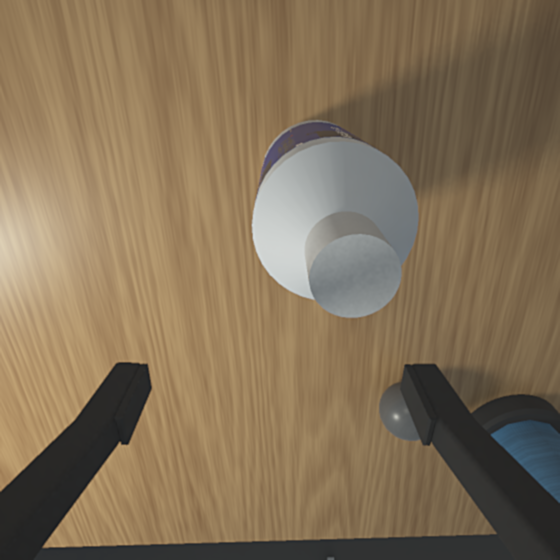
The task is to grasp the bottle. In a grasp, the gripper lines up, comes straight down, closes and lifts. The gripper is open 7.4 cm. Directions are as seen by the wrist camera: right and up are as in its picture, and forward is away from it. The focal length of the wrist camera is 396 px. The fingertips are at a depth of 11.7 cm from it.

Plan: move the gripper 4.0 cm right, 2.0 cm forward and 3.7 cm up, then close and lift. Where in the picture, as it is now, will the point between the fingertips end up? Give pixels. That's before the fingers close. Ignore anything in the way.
[391, 254]

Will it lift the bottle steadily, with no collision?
Yes
